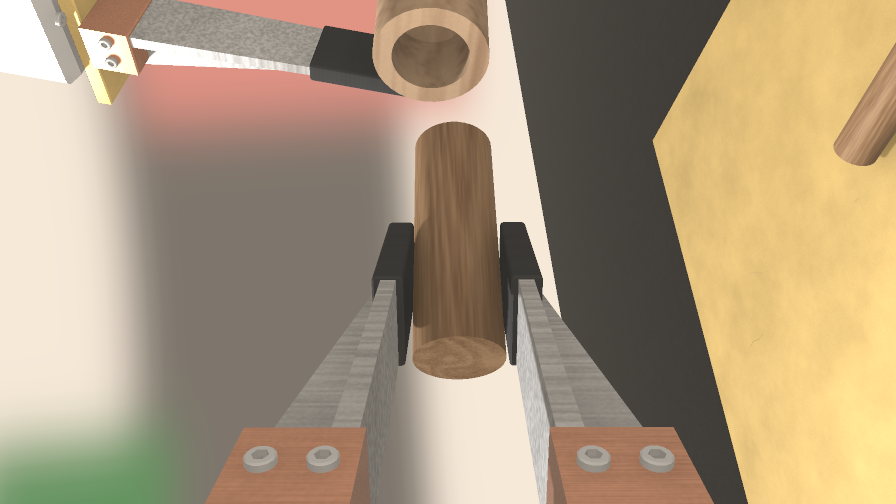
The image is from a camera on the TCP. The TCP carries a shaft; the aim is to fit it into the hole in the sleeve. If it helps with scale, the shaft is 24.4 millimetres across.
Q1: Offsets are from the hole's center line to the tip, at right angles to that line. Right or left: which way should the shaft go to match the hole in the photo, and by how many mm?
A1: Left, 7.4 mm
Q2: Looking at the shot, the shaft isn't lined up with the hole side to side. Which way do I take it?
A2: Left
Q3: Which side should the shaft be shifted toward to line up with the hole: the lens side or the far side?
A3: the lens side
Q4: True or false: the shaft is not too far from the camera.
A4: False
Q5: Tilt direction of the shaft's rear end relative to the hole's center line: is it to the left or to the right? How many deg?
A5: right, 1°
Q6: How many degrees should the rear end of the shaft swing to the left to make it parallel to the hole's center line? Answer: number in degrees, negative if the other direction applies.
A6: +1
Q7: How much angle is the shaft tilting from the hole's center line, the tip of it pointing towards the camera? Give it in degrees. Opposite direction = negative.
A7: -1
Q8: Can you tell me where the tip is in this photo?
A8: (453, 149)
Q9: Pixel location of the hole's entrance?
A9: (430, 58)
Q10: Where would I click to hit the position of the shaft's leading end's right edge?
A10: (490, 149)
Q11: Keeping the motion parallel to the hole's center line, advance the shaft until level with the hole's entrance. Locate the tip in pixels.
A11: (453, 108)
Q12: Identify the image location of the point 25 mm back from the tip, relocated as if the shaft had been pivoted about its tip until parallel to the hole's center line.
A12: (453, 210)
